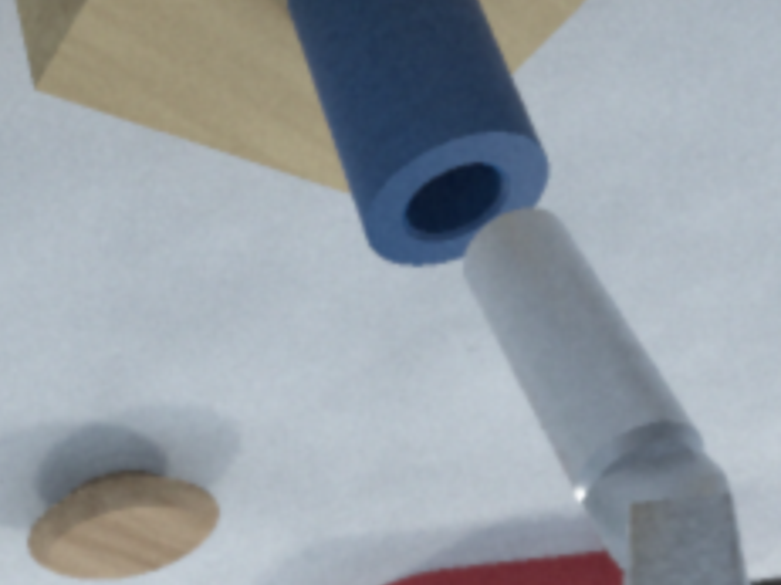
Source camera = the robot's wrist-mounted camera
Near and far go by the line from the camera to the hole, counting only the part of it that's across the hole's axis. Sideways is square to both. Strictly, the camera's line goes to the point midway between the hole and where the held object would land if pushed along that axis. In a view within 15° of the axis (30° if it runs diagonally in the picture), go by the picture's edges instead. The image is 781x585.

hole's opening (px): (456, 204)
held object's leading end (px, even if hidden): (511, 249)
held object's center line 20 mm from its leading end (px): (574, 358)
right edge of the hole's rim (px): (503, 181)
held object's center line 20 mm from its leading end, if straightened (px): (569, 395)
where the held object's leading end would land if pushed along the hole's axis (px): (473, 153)

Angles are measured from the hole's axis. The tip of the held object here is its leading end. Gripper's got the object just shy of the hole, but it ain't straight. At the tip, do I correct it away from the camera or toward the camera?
Toward

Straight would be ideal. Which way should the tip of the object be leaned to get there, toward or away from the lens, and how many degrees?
Toward the lens, 16.7°

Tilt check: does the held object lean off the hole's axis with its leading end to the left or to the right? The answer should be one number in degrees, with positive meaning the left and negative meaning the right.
4.8

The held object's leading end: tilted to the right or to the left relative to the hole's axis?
left

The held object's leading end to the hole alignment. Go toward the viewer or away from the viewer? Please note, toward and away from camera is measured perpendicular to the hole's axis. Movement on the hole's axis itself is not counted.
away
